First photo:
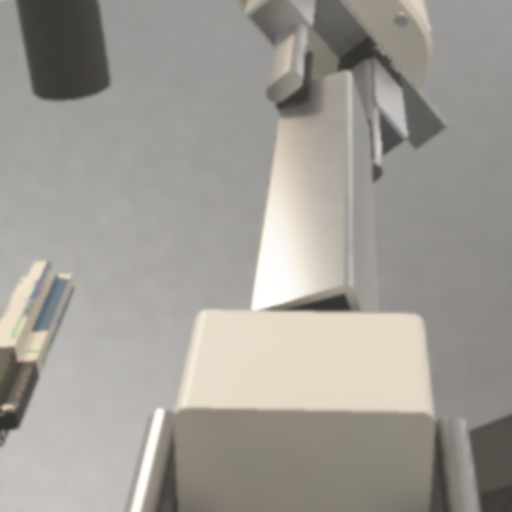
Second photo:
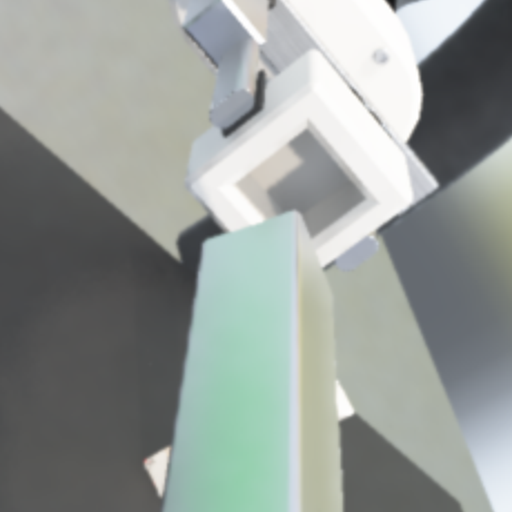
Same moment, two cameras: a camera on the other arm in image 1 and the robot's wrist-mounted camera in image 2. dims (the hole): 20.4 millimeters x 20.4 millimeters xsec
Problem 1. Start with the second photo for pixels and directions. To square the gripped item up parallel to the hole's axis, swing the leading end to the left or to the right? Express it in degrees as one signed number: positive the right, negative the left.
0

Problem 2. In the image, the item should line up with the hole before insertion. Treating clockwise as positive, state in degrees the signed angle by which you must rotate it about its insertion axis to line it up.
-19°

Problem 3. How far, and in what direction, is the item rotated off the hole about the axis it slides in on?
19 degrees clockwise

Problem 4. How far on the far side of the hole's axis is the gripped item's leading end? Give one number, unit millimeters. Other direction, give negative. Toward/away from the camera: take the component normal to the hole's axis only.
4.2

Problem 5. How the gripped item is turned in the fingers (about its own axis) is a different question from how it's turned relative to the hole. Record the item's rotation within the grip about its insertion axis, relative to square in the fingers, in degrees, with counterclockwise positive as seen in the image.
+22°

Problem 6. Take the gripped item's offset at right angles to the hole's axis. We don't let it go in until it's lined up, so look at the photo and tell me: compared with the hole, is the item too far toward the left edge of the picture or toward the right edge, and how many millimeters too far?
Toward the left edge, 6.0 mm

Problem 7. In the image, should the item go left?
No
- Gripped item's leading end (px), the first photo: [315, 342]
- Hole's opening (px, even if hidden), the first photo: [306, 407]
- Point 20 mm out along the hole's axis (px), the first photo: [310, 336]
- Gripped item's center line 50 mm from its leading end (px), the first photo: [321, 218]
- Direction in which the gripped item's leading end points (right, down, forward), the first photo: [-0.01, 0.42, -0.91]
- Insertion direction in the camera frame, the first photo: [-0.01, 0.42, -0.91]
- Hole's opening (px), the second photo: [299, 195]
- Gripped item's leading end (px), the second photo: [267, 270]
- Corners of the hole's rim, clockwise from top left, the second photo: [231, 188], [306, 130], [367, 202], [292, 257]
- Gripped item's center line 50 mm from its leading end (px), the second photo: [261, 401]
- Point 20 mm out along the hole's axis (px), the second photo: [299, 232]
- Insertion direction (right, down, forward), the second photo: [0.00, -0.42, 0.91]
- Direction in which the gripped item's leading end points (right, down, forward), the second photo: [0.00, -0.42, 0.91]
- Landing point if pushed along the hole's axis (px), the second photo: [270, 212]
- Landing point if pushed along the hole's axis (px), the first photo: [310, 444]
